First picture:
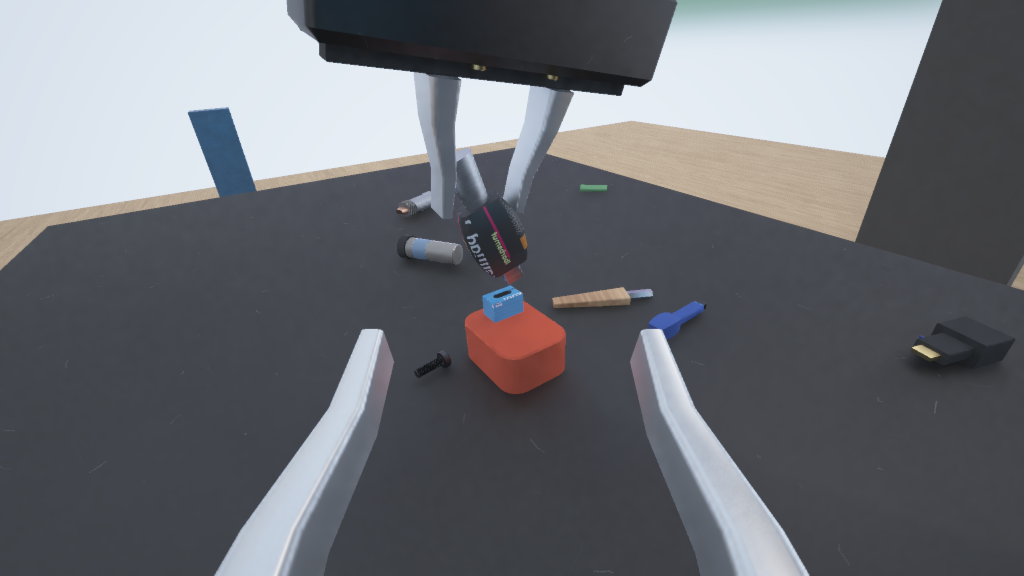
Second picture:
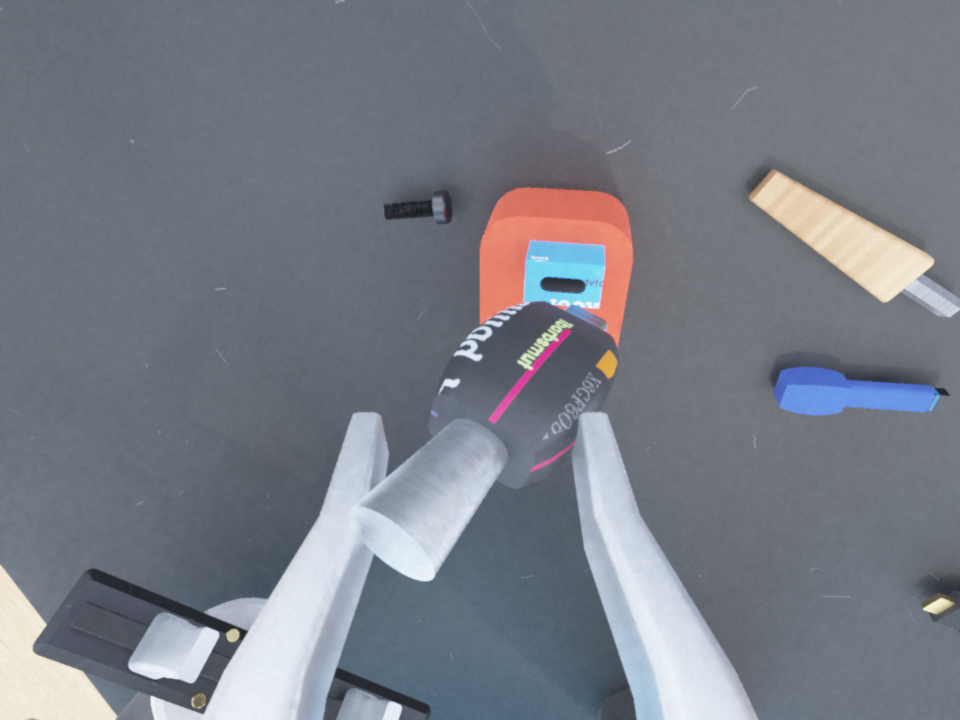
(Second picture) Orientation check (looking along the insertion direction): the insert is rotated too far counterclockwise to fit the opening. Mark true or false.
False

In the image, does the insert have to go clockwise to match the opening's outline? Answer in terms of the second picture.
No.

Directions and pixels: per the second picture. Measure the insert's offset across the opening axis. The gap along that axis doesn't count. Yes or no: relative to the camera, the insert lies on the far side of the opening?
Yes

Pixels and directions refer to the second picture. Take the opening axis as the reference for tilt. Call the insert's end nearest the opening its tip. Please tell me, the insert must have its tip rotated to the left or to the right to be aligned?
To the left.

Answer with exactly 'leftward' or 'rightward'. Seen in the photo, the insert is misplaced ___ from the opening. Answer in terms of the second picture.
rightward

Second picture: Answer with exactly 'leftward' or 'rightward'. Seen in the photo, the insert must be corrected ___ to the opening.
leftward

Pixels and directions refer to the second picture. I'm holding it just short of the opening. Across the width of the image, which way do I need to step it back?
To the left.

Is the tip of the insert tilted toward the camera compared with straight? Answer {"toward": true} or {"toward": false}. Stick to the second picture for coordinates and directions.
{"toward": false}

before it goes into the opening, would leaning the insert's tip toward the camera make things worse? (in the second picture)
no

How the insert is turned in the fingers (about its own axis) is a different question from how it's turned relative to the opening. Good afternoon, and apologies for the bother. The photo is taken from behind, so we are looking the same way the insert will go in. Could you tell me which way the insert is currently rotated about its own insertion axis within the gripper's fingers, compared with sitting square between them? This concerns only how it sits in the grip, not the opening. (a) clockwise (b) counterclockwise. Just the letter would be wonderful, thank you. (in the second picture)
a
